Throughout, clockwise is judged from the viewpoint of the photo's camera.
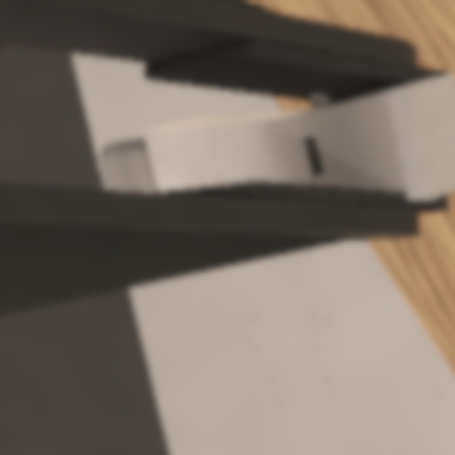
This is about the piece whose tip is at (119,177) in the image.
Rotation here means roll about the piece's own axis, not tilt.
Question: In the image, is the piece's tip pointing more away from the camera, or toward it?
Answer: Away

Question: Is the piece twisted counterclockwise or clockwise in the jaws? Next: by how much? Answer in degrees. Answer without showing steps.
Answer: Counterclockwise, 17°
